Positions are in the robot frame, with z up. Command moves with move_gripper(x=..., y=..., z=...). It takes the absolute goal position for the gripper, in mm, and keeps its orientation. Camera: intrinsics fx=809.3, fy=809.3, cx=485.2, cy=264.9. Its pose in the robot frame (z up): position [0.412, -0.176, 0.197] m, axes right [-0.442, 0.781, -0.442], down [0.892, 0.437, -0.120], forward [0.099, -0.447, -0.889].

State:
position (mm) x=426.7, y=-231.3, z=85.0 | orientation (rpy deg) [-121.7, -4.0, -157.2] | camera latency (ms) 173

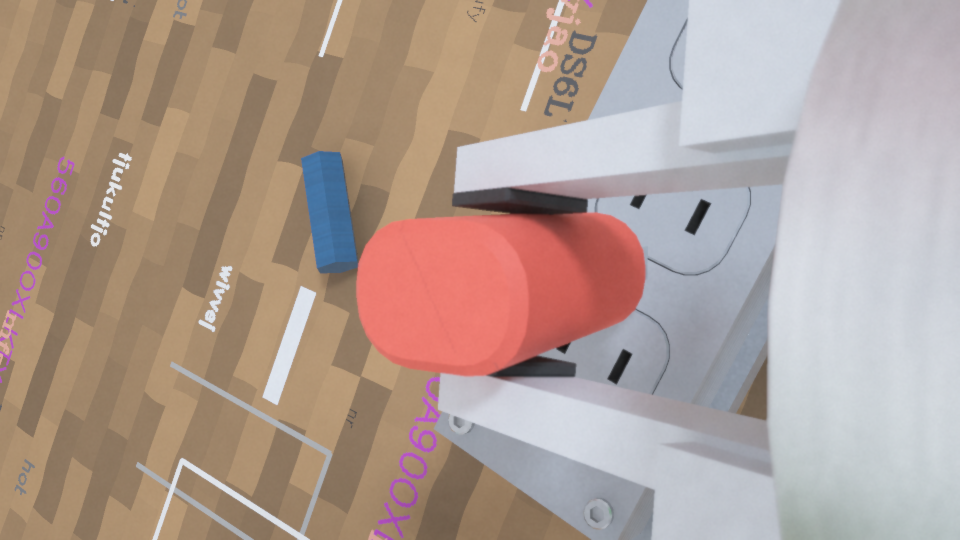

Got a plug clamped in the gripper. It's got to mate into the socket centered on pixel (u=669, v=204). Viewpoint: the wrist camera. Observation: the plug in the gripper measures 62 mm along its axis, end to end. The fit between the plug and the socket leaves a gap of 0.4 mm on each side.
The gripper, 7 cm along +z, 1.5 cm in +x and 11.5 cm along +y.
move_gripper(x=441.7, y=-116.3, z=155.0)

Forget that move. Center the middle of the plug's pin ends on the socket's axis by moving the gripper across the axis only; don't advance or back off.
move_gripper(x=411.6, y=-229.9, z=85.0)
